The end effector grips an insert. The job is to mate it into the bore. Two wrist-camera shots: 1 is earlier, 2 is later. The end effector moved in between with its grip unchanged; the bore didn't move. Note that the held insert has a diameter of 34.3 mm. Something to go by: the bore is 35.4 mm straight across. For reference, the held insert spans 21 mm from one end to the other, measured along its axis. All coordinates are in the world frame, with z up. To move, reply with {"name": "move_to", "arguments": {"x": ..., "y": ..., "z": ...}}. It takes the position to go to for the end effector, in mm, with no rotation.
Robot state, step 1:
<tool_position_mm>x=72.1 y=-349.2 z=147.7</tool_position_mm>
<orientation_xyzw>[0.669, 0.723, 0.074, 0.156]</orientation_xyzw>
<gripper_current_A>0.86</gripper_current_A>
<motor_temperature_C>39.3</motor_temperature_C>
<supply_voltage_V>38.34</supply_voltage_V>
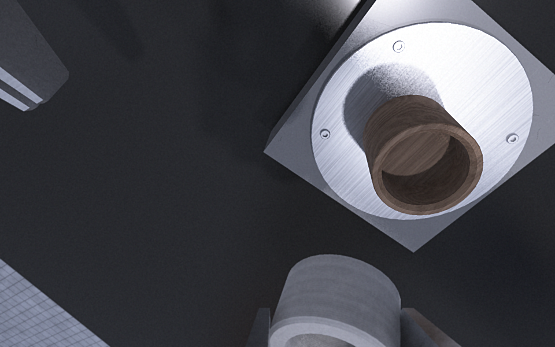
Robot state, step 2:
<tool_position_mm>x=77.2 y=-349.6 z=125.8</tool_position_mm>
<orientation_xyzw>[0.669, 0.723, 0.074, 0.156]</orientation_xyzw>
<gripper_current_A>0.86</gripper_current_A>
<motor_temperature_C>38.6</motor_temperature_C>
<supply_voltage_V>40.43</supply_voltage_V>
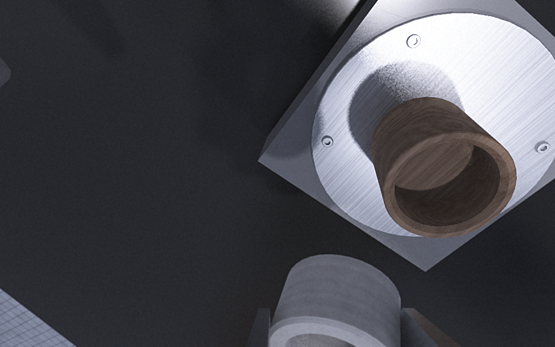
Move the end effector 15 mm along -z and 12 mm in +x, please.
{"name": "move_to", "arguments": {"x": 89.2, "y": -349.6, "z": 110.8}}

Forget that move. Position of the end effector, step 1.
x=72.1 y=-349.2 z=147.7

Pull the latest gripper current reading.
0.86 A
